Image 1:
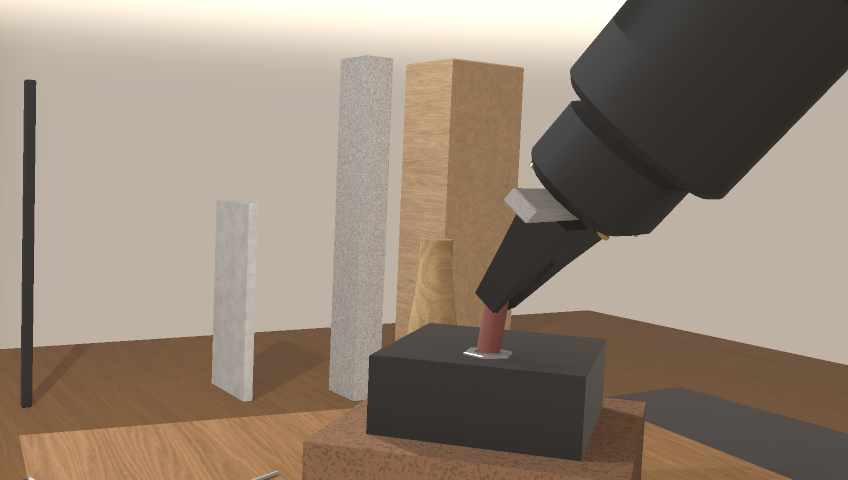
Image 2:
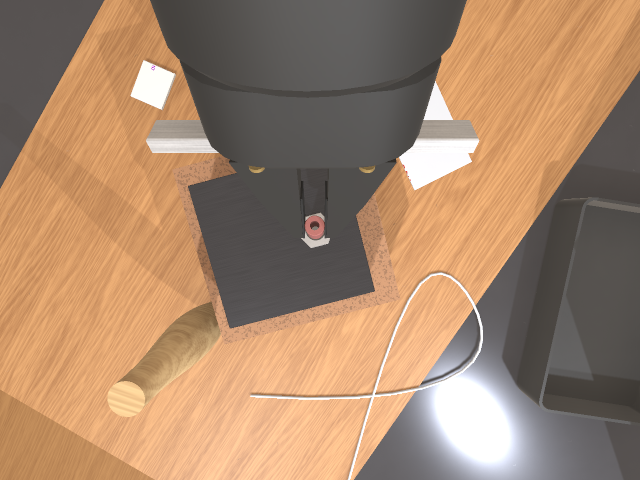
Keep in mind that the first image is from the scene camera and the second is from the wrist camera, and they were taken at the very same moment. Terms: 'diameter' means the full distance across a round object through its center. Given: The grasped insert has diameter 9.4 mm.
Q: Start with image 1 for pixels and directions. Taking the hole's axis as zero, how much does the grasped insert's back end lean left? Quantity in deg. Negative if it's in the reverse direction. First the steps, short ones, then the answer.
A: Tip at (488, 349)
10 mm back along its center line: (492, 325)
If it were straight, that would be at (489, 325)
The difference has a component of 3.0 px right
At about 2.51 px/mm, that's 3.0 / 2.51 = 1.2 mm
Its back end leans asin(1.2 / 10) = 7° that way, so its tip points left
Answer: -7
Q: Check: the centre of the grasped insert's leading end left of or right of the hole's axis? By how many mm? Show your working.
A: Tip at (488, 349), hole at (488, 351)
Gap along the axis ≈ 0.8 mm
Pushed straight in, it lands at (488, 351)
Its miss has a component of 0.3 px right
Scale that way ≈ 2.5 px/mm
Offset = 0.3 / 2.5 = 0.1 mm
Answer: 0.1 mm right
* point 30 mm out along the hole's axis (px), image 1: (491, 277)
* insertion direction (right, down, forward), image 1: [-0.04, 1.00, 0.07]
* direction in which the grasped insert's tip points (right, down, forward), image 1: [-0.16, 0.98, 0.14]
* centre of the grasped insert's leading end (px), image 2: (315, 230)
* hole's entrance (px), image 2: (315, 230)
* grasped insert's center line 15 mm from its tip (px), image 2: (315, 228)
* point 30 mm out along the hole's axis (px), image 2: (314, 234)
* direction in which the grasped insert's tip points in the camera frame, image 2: [0.00, 0.05, 1.00]
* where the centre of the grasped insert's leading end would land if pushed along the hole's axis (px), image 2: (315, 230)
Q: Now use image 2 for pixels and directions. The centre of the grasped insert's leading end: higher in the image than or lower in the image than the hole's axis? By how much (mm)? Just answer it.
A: 0.1 mm higher
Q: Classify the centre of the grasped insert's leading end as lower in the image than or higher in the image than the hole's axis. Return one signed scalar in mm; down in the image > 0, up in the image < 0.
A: -0.1
